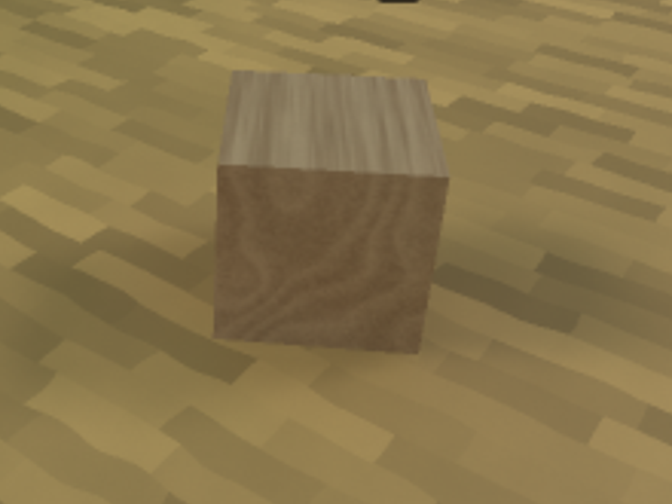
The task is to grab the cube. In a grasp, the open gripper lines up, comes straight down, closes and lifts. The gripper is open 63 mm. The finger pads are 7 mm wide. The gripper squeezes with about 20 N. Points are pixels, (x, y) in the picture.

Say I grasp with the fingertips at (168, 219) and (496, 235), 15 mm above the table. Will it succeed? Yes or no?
Yes
